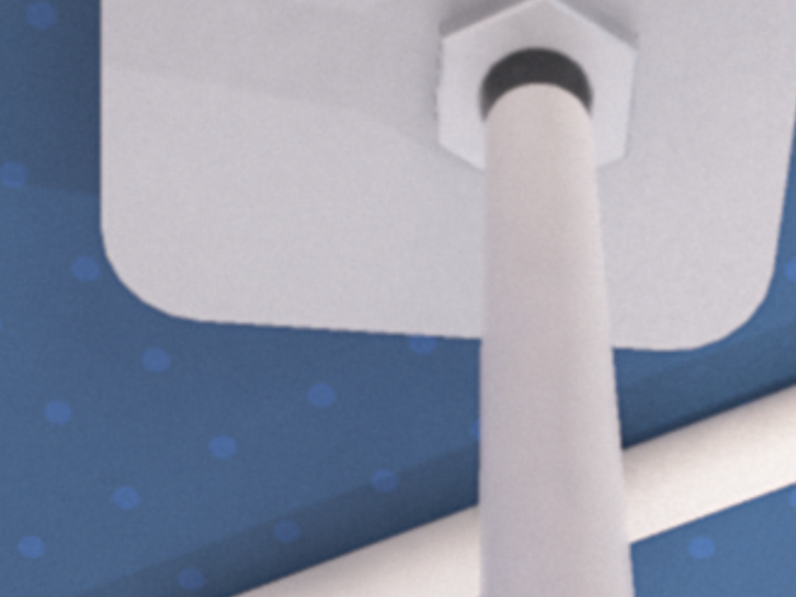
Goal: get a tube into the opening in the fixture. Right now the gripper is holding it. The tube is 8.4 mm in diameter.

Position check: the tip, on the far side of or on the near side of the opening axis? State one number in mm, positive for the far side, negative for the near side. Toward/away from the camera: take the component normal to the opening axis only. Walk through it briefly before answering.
Tip at [537, 133], opening at [535, 101]
Gap along the axis ≈ 3.3 mm
Pushed straight in, it lands at [537, 116]
Its miss has a component of 15.5 px to the far side
Scale that way ≈ 11.54 px/mm
Offset = 15.5 / 11.54 = 1.3 mm
=> 1.3
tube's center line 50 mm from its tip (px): [551, 488]
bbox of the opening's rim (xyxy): [480, 49, 591, 151]
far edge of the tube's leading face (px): [539, 181]
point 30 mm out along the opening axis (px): [542, 281]
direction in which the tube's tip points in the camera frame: [0.00, -0.46, 0.89]
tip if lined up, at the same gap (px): [536, 118]
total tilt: 0°
